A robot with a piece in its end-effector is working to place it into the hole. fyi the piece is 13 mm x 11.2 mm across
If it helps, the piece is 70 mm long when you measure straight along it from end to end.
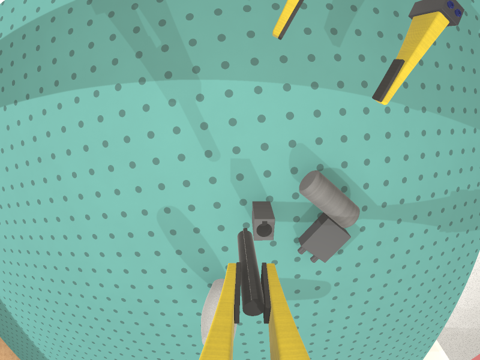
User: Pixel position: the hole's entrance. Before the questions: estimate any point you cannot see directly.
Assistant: [264, 230]
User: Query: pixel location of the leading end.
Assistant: [244, 236]
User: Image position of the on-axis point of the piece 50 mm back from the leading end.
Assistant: [250, 282]
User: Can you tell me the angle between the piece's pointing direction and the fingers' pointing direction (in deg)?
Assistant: 4°
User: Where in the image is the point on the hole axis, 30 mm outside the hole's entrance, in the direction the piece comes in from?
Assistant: [268, 252]
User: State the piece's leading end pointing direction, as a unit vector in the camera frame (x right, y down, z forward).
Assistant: [-0.05, -0.31, 0.95]
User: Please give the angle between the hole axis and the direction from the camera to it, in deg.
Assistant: 30°
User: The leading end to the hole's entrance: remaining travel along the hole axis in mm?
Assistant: 10.4 mm
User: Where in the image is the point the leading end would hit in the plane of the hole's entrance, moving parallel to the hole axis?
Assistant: [244, 229]
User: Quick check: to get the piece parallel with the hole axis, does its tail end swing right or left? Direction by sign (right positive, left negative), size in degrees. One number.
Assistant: -3
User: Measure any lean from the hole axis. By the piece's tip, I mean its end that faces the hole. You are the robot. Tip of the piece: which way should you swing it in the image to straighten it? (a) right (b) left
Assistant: a
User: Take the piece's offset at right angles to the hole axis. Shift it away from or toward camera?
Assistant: Away
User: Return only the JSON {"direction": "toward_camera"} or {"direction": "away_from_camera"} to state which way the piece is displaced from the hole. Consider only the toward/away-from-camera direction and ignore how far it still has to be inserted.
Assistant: {"direction": "toward_camera"}
